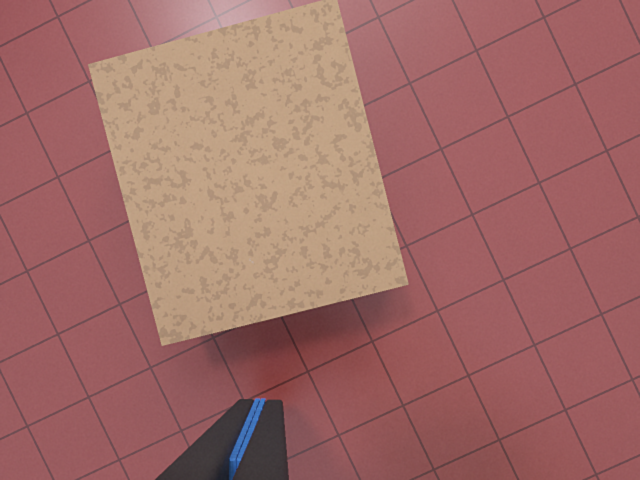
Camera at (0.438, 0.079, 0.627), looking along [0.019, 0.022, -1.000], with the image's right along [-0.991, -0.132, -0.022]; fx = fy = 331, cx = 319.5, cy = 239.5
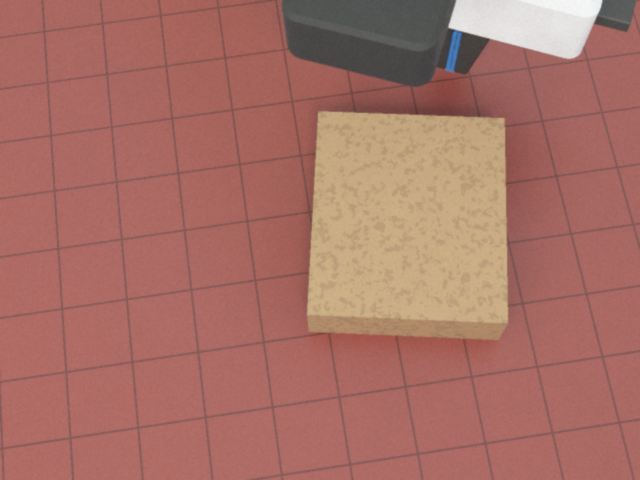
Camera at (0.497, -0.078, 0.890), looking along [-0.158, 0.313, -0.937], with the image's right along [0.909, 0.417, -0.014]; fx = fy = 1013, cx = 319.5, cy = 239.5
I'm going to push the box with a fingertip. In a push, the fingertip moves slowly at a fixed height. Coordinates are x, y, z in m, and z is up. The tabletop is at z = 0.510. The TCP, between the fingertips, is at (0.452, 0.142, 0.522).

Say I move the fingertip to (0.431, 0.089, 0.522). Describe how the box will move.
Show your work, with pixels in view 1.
The push goes from (260, 422) to (345, 266).
In view 1, it goes mostly up.
The center of mass is at (256, 180).
The push's line passes right of the center of mass.
Pushing up, right of the center of mass, turns it counterclockwise.
Answer: It slides, and turns counterclockwise by about 20° (seen from above).
